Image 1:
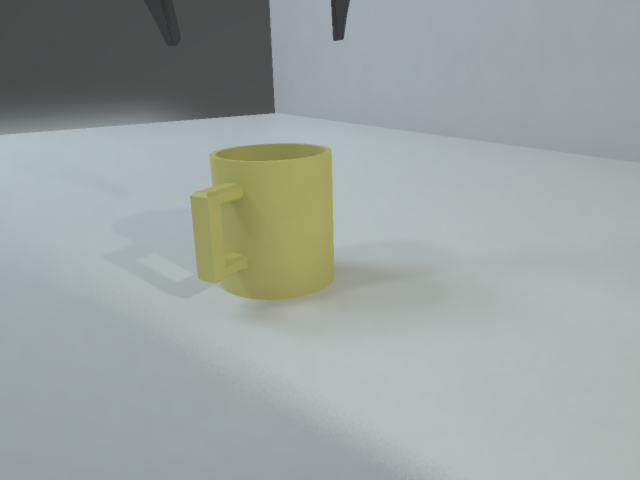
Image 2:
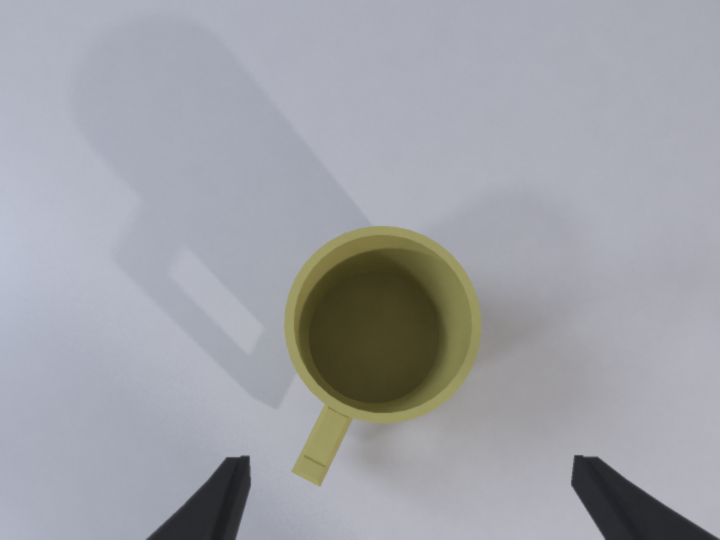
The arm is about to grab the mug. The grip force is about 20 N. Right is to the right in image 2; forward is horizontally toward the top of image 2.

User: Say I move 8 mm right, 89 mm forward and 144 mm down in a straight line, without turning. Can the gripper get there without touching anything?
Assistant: No.
